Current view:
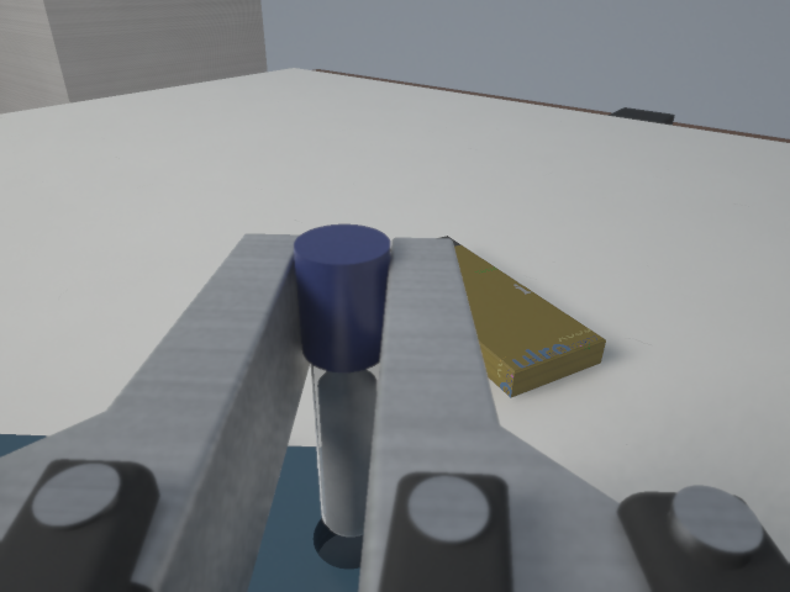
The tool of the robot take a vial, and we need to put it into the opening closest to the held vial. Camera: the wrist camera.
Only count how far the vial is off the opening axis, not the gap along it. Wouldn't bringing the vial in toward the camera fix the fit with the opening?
No
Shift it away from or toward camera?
Away
